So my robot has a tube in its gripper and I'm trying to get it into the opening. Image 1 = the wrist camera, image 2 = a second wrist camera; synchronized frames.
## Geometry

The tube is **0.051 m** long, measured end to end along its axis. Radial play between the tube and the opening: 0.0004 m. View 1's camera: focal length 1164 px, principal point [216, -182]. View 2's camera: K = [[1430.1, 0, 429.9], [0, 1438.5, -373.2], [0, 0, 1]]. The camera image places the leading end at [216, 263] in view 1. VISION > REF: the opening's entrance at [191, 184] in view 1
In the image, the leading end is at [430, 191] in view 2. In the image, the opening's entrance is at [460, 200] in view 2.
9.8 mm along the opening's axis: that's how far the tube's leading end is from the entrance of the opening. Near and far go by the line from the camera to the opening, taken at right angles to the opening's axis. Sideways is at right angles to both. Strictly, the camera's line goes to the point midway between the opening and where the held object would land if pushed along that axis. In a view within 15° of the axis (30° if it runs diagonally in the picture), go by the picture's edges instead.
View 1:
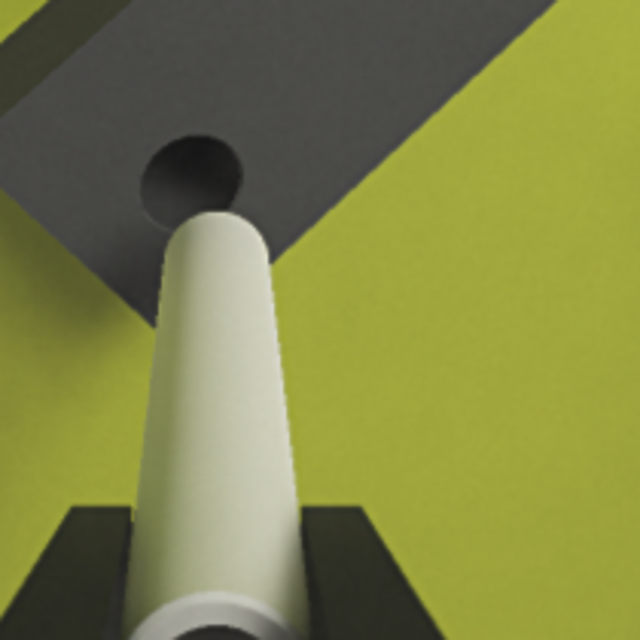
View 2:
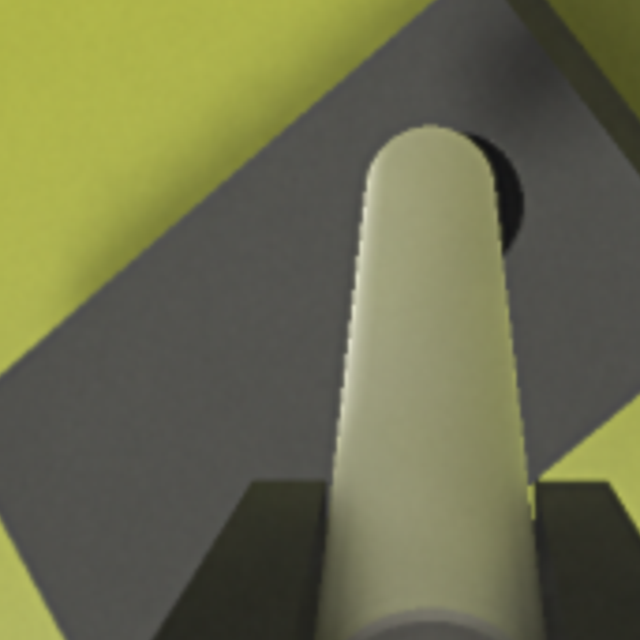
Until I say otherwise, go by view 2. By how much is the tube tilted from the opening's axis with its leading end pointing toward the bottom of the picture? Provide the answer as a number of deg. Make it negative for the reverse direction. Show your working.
Leading end at [430, 191]
30 mm back along its center line: [430, 424]
If it were straight, that would be at [270, 285]
The difference has a component of 136.1 px toward the bottom of the picture
At about 21.3 px/mm, that's 136.1 / 21.3 = 6.4 mm
Its tail end leans asin(6.4 / 30) = 12° that way, so its leading end points toward the top of the picture
=> -12

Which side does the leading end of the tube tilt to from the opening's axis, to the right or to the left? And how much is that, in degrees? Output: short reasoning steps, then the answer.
Leading end at [430, 191]
30 mm back along its center line: [430, 424]
If it were straight, that would be at [270, 285]
The difference has a component of 150.2 px to the right
At about 18.52 px/mm, that's 150.2 / 18.52 = 8.1 mm
Its tail end leans asin(8.1 / 30) = 16° that way, so its leading end points to the left
=> left, 16 degrees

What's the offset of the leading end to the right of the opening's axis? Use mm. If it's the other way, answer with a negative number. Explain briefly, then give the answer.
Leading end at [430, 191], opening at [460, 200]
Gap along the axis ≈ 9.8 mm
Pushed straight in, it lands at [465, 170]
Its miss has a component of 4.5 px to the right
Scale that way ≈ 12.43 px/mm
Offset = 4.5 / 12.43 = 0.4 mm
=> +0.4

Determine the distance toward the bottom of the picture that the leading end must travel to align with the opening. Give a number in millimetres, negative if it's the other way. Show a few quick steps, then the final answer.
Leading end at [430, 191], opening at [460, 200]
Gap along the axis ≈ 9.8 mm
Pushed straight in, it lands at [465, 170]
Its miss has a component of 30.2 px toward the top of the picture
Scale that way ≈ 13.69 px/mm
Offset = 30.2 / 13.69 = 2.2 mm
=> +2.2
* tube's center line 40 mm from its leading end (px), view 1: [216, 549]
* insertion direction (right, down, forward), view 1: [-0.28, -0.20, 0.94]
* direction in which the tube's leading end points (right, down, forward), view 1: [0.00, 0.00, 1.00]
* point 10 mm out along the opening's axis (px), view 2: [424, 224]
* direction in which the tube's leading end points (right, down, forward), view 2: [0.00, 0.00, 1.00]
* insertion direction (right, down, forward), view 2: [0.28, 0.20, 0.94]
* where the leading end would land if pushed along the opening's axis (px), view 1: [188, 206]

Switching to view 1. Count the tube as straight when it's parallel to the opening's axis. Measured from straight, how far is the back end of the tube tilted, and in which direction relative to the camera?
18°, toward the camera

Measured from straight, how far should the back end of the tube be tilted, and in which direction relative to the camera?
18°, away from the camera
